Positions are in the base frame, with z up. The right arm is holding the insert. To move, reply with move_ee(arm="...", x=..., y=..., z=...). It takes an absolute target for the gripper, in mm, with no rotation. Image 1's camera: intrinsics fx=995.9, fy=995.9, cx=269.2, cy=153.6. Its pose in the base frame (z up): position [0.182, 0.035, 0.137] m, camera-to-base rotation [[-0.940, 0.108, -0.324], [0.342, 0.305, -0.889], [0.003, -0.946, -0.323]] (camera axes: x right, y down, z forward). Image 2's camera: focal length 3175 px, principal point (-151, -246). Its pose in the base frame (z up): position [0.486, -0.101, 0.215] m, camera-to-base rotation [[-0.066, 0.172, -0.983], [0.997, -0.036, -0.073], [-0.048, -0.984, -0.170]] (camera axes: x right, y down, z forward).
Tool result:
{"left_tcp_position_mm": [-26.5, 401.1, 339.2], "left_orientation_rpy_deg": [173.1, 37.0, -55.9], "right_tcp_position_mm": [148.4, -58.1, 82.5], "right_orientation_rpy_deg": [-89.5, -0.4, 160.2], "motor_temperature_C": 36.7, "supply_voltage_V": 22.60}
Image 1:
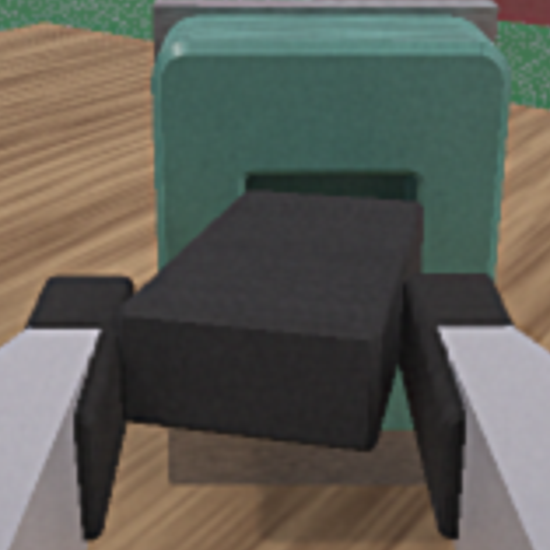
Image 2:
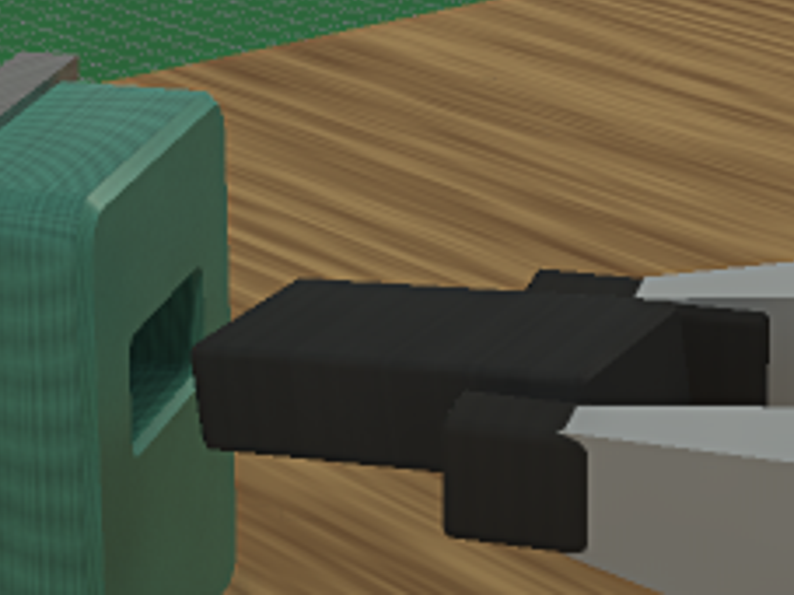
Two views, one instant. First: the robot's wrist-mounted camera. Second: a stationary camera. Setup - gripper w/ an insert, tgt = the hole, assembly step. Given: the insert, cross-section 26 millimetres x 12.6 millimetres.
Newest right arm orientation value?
[-89.5, -0.4, 160.2]
